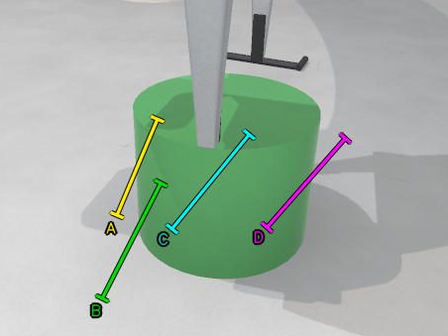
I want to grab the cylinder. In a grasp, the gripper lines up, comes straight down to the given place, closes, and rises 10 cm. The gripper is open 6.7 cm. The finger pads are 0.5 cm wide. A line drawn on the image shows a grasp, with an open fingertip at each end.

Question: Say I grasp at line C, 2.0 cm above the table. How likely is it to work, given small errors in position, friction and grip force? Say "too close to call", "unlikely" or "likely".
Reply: likely
